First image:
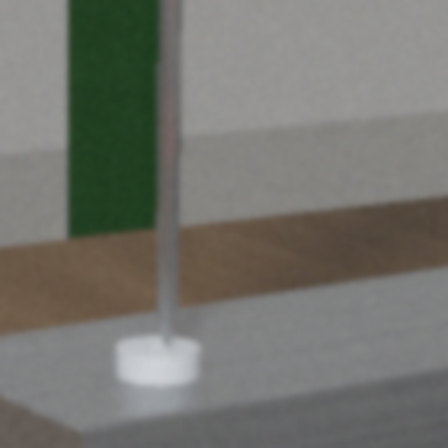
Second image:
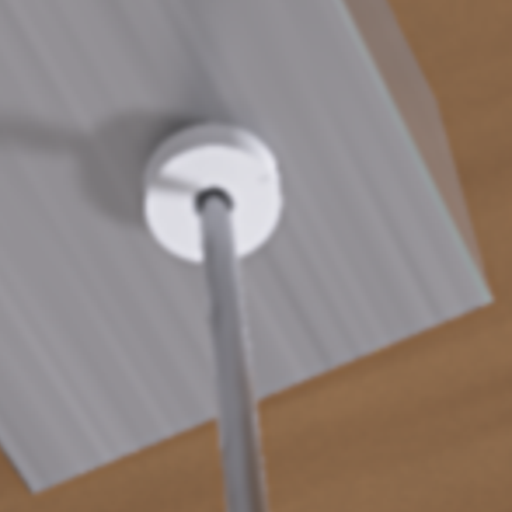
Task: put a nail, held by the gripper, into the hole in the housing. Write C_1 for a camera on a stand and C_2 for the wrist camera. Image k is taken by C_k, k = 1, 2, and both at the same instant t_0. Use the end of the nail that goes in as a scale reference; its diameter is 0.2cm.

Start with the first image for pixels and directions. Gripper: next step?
Move the nail 1 mm left. Then push it straight in.
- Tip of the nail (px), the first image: (166, 345)
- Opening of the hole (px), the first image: (158, 346)
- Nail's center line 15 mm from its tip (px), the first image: (168, 187)
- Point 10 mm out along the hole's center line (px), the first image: (159, 242)
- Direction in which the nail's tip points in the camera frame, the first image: [0.00, 0.96, 0.29]
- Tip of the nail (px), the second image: (212, 194)
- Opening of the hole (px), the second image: (213, 205)
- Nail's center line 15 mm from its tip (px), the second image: (228, 336)
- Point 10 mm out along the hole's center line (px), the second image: (223, 297)
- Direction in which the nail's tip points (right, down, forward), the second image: [0.00, -0.56, 0.83]
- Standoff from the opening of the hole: 0 mm
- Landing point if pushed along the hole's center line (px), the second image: (212, 193)
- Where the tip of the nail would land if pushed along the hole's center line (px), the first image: (166, 346)

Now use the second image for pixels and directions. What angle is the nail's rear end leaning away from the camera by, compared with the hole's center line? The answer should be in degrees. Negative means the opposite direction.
0
